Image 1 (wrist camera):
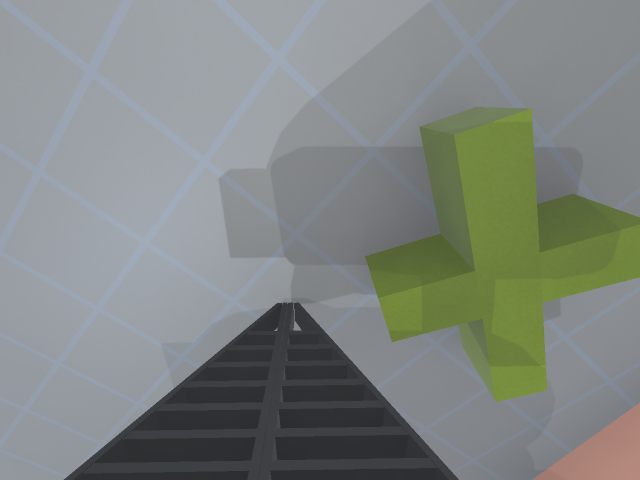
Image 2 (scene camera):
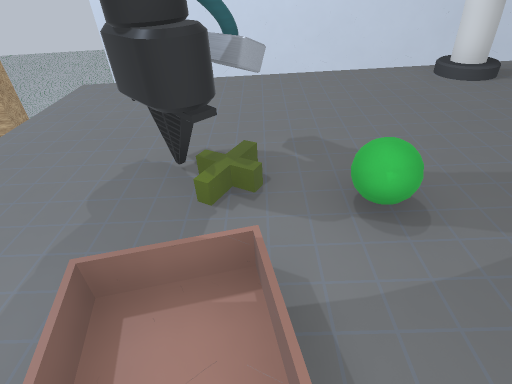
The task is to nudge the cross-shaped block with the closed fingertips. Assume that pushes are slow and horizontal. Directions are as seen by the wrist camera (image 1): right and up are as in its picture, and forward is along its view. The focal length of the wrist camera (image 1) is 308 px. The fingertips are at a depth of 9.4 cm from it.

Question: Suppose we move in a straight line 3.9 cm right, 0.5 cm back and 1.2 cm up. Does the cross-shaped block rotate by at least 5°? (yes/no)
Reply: no

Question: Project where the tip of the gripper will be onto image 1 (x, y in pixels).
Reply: (422, 274)
